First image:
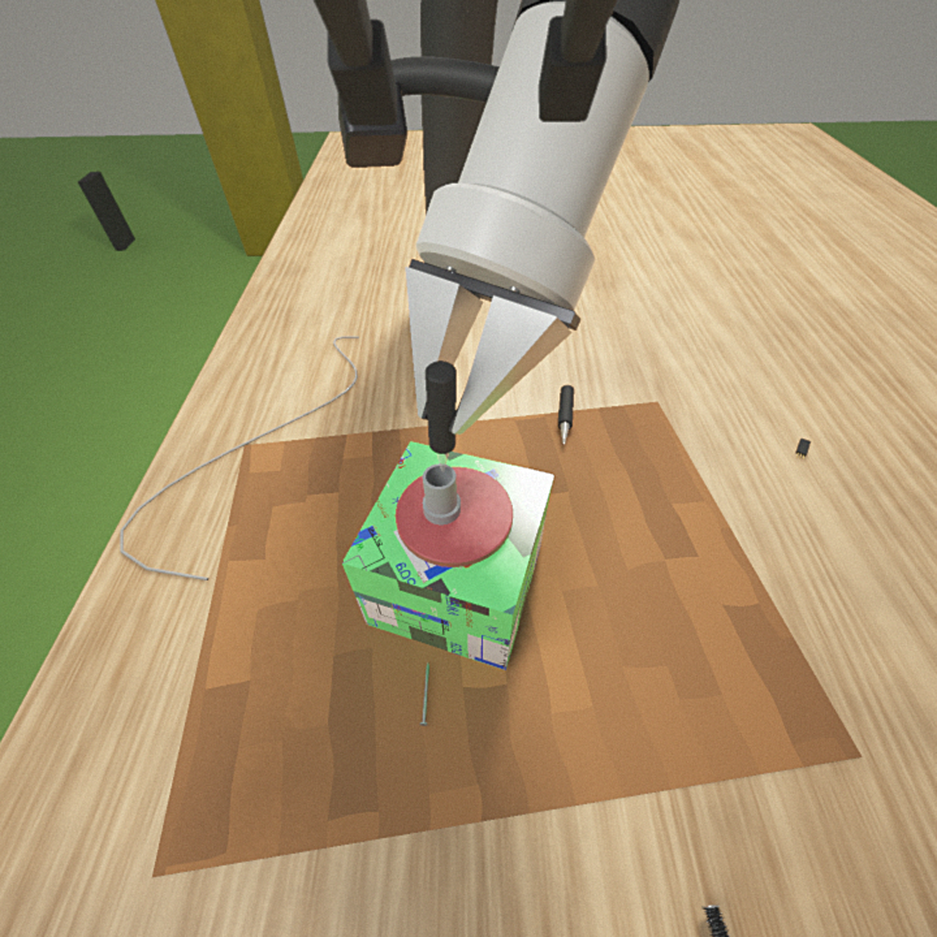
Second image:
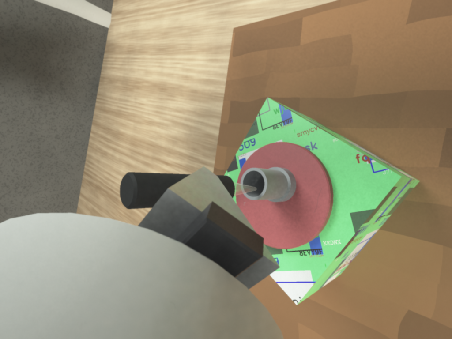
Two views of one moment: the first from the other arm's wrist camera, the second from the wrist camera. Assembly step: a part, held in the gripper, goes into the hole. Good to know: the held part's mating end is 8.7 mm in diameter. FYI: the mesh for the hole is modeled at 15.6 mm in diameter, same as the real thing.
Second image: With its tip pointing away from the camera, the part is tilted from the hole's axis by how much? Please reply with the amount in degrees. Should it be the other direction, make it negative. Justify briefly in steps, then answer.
Tip at (255, 188)
50 mm back along its center line: (184, 189)
If it were straight, that would be at (191, 188)
The difference has a component of 7.1 px farther from the camera
At about 1.49 px/mm, that's 7.1 / 1.49 = 4.8 mm
Its back end leans asin(4.8 / 50) = 6° that way, so its tip points closer to the camera
=> -6

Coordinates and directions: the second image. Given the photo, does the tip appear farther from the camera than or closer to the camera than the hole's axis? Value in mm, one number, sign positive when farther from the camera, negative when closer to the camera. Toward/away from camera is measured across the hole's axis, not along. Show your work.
The second image: tip at (255, 188), hole at (253, 183)
The first image: tip at (442, 470), hole at (439, 476)
Let g be the gap along the axis, d the offset away from the second image's camera, and s the offset downward in the second image
s ≈ 2.9 mm
In the second image it looks -1.3 mm out along the axis: 0.57 g + 0.82 d - 0.01 s = -1.3
In the first image it looks 3.0 mm out along the axis: 0.64 g - 0.75 d + 0.14 s = 3.0
Solving: g = 1.2 mm, d = -2.4 mm
=> -2.4

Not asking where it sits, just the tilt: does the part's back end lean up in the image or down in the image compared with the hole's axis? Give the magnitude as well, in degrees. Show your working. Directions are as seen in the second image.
Tip at (255, 188)
50 mm back along its center line: (184, 189)
If it were straight, that would be at (191, 188)
The difference has a component of 1.7 px down in the image
At about 2.24 px/mm, that's 1.7 / 2.24 = 0.8 mm
Its back end leans asin(0.8 / 50) = 1° that way, so its tip points up in the image
=> 1° down

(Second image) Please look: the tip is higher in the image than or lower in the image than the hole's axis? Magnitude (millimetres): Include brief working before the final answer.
Tip at (255, 188), hole at (253, 183)
Gap along the axis ≈ 1.2 mm
Pushed straight in, it lands at (256, 188)
Its miss has a component of 5.0 px down in the image
Scale that way ≈ 1.7 px/mm
Offset = 5.0 / 1.7 = 2.9 mm
=> 2.9 mm lower
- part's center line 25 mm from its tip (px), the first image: (442, 443)
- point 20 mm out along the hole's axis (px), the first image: (437, 452)
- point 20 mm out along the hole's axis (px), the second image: (231, 183)
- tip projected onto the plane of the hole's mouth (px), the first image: (443, 471)

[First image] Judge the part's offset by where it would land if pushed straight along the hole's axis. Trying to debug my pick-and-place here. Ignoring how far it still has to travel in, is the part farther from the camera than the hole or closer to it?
Farther

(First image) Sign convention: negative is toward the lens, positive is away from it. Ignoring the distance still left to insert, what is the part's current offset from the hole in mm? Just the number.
2.9
